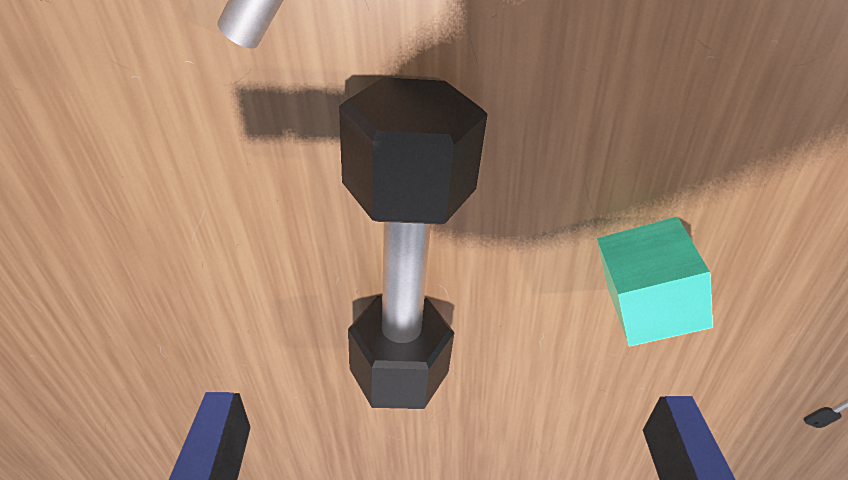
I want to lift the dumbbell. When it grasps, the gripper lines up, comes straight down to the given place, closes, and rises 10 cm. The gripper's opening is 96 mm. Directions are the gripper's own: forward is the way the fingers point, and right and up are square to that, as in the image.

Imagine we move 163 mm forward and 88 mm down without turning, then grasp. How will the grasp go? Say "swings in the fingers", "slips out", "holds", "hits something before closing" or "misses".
holds
